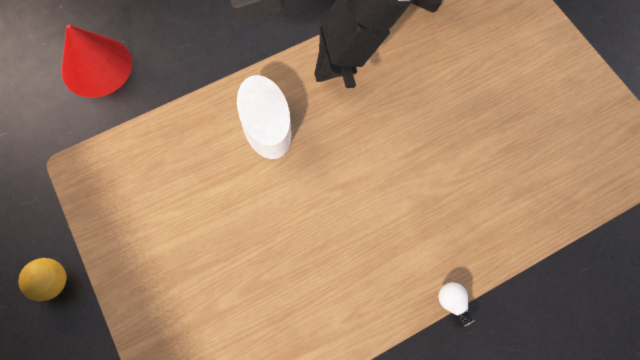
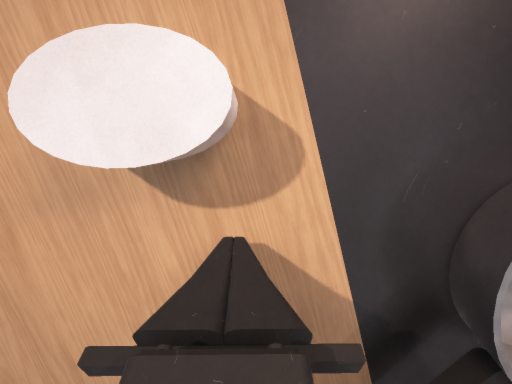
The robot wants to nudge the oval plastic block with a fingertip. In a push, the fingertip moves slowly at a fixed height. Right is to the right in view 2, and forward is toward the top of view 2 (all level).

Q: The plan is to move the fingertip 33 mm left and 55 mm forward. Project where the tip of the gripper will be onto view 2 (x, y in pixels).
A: [164, 132]

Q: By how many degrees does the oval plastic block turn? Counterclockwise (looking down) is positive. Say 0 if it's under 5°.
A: 0

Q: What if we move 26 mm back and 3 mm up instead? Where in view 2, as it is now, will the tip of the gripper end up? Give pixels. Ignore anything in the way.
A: [234, 288]

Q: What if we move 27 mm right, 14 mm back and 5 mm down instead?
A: [283, 260]
